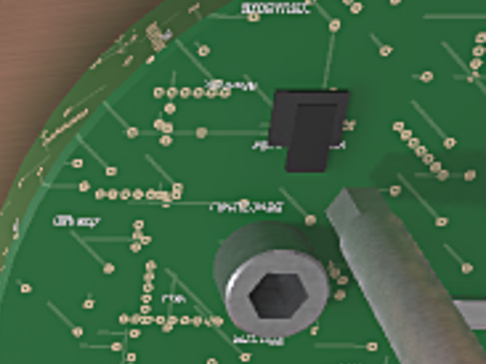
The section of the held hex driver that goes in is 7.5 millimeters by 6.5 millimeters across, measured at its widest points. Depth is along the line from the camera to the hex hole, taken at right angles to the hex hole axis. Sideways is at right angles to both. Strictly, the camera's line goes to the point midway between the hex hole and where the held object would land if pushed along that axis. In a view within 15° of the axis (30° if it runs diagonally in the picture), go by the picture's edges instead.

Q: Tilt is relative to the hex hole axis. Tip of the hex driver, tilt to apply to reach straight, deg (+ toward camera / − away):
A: 3°
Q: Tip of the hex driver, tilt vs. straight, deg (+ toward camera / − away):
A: -3°
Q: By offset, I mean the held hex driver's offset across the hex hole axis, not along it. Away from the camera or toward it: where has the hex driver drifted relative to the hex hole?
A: Toward it
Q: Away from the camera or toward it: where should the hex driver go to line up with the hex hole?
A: Away from it
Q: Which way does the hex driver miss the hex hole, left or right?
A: right
